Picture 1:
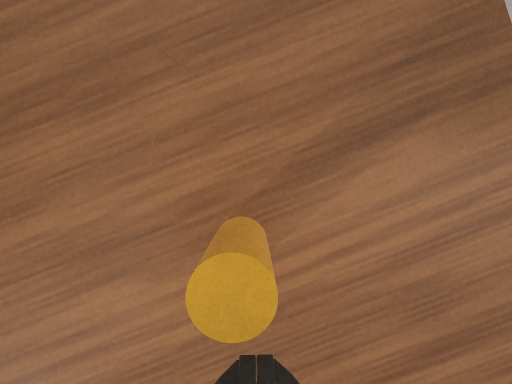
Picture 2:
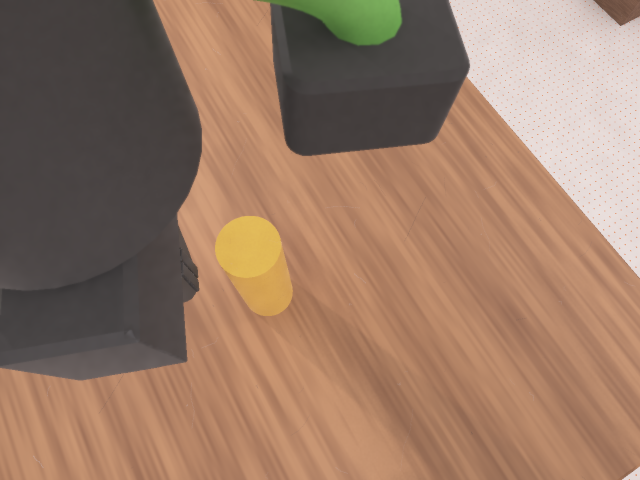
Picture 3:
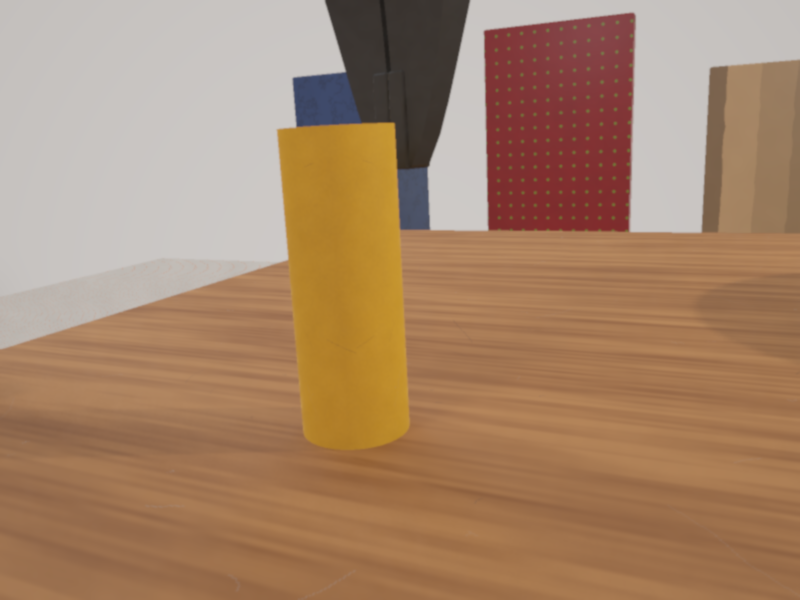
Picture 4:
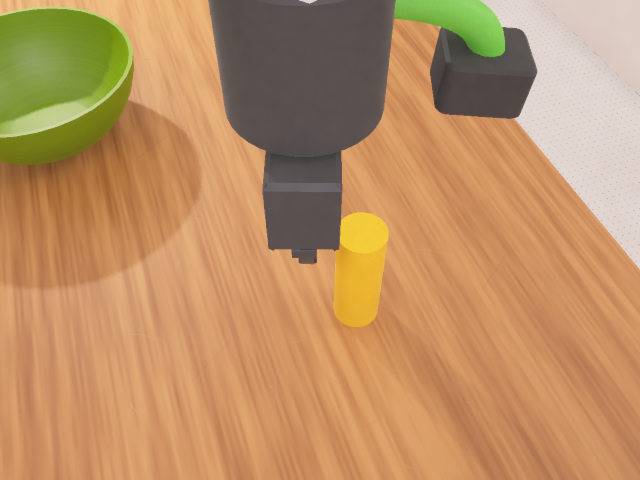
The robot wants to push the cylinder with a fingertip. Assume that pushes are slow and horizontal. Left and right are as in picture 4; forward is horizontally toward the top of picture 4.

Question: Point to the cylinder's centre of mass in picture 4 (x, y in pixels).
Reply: (358, 273)
